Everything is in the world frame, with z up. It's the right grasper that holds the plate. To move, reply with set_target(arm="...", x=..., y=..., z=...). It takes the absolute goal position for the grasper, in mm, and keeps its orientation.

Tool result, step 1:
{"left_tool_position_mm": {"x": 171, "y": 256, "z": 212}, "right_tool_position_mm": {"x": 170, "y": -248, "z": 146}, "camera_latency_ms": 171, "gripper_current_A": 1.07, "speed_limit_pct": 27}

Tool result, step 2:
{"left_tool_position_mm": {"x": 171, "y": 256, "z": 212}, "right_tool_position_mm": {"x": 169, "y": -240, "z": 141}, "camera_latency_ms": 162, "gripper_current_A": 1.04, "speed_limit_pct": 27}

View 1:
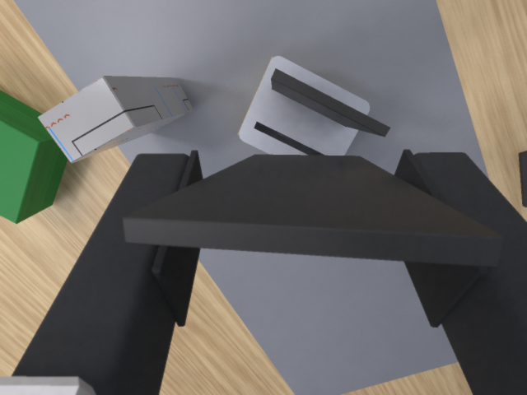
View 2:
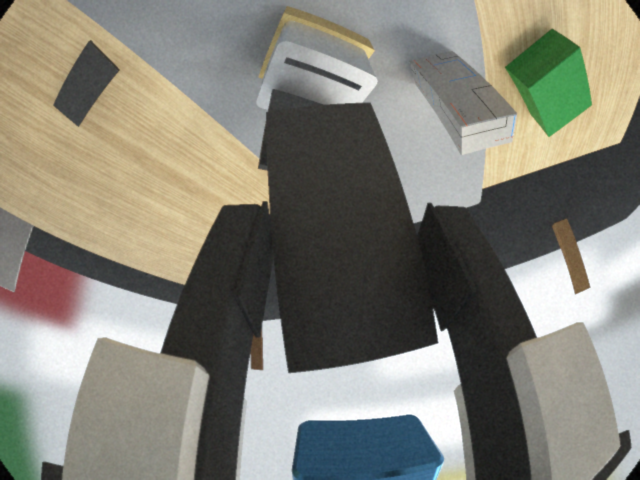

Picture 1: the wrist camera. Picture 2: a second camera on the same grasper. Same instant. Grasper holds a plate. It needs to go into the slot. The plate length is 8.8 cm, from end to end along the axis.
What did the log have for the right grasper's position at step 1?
{"x": 170, "y": -248, "z": 146}

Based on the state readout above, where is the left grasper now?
{"x": 171, "y": 256, "z": 212}

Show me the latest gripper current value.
1.04 A
